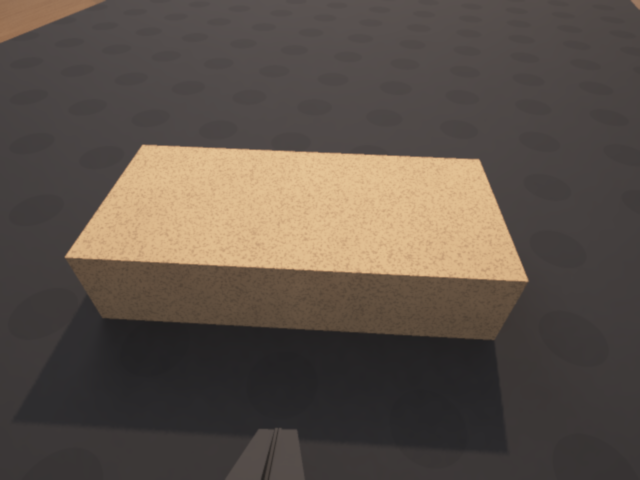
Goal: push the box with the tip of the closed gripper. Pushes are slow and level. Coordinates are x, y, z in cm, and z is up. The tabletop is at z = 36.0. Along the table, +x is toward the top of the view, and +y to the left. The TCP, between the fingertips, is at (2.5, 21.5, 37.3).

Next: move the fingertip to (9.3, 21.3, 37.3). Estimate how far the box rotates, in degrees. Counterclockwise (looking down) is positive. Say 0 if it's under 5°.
0

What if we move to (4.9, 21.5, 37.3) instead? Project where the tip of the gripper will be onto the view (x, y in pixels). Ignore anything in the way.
(283, 359)

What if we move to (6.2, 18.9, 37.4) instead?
(362, 324)

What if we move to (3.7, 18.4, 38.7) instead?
(393, 375)

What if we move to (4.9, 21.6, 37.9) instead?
(278, 352)
